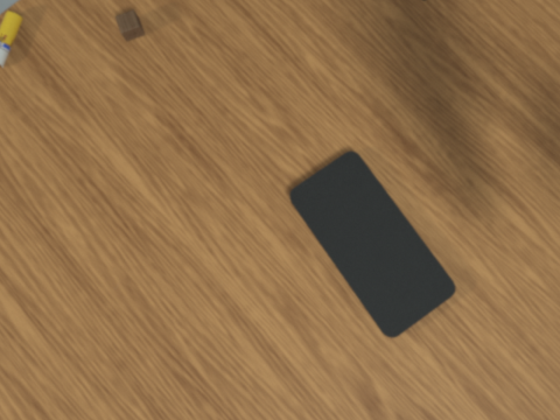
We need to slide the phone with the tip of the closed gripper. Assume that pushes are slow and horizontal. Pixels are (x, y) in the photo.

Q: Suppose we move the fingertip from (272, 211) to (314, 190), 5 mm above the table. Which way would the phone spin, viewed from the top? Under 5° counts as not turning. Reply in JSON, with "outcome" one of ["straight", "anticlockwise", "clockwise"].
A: {"outcome": "clockwise"}
